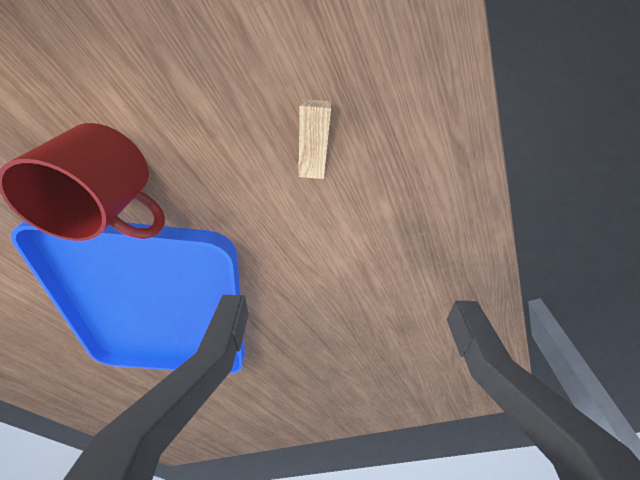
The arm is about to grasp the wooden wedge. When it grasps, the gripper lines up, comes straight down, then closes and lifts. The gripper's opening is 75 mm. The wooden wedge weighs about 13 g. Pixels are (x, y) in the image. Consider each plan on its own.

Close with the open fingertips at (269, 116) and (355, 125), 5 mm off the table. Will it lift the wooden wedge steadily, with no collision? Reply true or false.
true

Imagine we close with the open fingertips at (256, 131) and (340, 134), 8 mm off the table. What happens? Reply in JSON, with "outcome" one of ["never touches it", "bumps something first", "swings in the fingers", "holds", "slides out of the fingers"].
{"outcome": "holds"}

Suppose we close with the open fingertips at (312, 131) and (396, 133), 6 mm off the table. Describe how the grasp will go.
A finger hits the wooden wedge on the way in.
